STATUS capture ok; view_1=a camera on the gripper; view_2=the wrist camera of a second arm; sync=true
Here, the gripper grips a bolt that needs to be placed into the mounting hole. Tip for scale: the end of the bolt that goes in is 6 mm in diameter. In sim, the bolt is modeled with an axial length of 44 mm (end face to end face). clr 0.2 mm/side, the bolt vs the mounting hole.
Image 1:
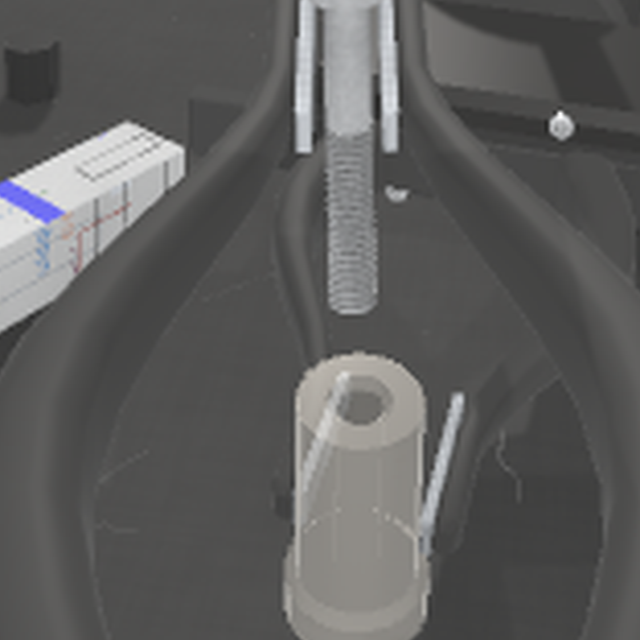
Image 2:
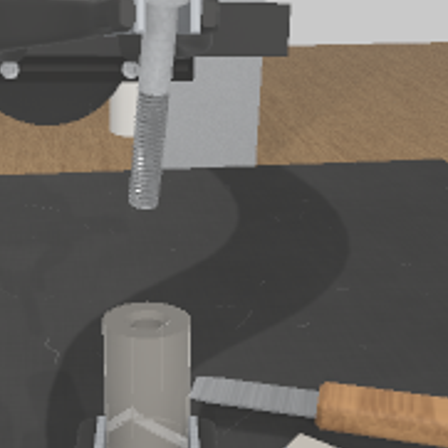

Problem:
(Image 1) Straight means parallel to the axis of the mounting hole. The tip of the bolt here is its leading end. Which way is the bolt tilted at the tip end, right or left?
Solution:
Right
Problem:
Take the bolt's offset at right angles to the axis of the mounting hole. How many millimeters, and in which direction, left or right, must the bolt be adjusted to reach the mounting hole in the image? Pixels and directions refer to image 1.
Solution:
1.2 mm, right
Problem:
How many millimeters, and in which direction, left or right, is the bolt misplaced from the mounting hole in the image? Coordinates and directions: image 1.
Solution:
1.2 mm, left
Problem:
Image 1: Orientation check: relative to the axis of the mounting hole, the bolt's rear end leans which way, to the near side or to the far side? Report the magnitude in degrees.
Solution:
Far side, 13 degrees
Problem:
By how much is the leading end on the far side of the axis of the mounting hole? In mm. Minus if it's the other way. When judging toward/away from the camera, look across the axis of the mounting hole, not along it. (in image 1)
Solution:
-7.7
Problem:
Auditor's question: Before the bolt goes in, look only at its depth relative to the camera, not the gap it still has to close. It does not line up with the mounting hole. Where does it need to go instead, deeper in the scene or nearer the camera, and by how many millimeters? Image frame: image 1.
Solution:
Deeper in the scene, 7.7 mm
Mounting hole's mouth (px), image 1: (360, 399)
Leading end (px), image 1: (352, 303)
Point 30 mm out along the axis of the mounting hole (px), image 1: (364, 211)
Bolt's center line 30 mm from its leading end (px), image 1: (347, 69)
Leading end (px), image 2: (143, 202)
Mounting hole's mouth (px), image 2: (146, 319)
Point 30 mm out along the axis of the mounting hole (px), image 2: (146, 171)
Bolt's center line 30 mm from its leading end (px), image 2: (157, 49)
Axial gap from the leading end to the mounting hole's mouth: 21.9 mm
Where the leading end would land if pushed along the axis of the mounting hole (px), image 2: (144, 304)
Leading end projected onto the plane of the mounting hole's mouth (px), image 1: (350, 443)
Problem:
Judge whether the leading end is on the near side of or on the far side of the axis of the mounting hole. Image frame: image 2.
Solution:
Far side
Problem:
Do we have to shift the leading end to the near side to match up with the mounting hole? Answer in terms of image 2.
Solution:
Yes
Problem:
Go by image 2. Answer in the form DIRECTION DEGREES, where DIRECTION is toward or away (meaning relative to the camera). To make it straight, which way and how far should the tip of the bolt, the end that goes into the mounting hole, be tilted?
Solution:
toward 12
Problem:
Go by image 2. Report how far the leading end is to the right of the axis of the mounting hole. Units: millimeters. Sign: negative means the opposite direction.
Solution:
-0.6
